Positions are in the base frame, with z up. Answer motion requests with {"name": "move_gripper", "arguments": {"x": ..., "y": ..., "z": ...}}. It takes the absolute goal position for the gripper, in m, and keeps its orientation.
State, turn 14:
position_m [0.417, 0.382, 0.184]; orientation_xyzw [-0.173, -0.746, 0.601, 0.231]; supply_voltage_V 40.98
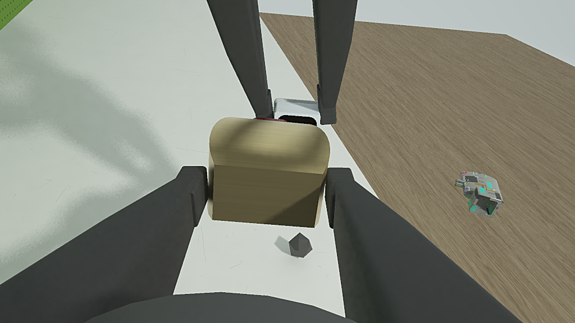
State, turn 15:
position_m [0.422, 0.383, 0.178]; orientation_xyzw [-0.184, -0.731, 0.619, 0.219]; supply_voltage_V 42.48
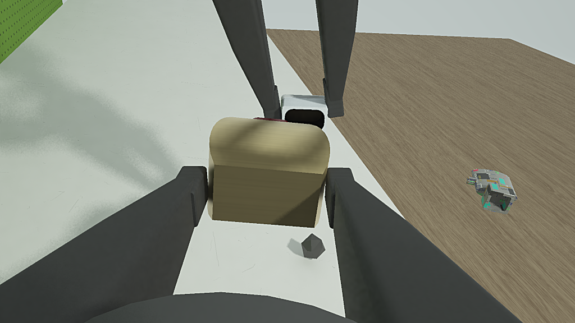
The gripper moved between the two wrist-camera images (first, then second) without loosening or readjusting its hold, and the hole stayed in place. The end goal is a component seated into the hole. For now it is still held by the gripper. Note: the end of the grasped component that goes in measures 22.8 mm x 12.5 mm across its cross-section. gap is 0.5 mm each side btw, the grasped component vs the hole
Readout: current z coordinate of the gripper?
0.178 m
